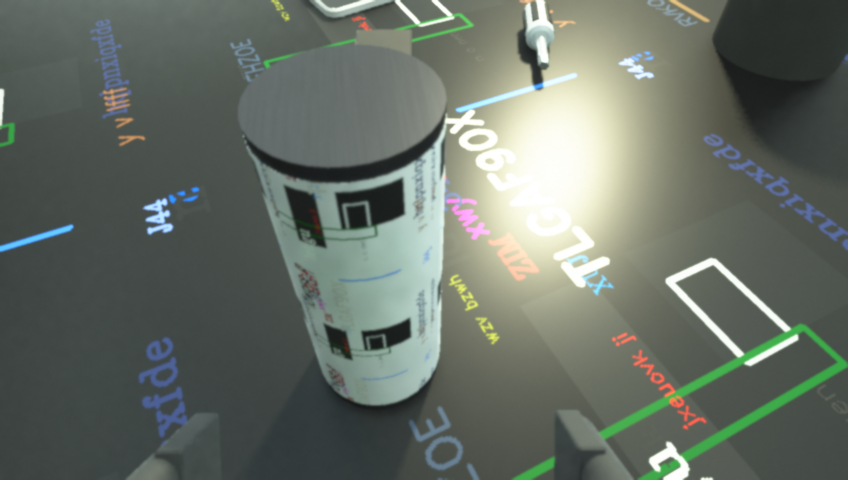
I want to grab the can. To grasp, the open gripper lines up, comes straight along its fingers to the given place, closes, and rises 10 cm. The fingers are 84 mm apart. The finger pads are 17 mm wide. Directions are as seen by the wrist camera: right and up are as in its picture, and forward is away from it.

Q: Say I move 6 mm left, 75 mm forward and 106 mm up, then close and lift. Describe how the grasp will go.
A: It's held firmly, and lifts cleanly.

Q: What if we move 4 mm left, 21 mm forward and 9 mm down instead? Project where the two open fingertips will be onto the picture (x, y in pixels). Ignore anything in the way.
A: (233, 453) and (522, 450)
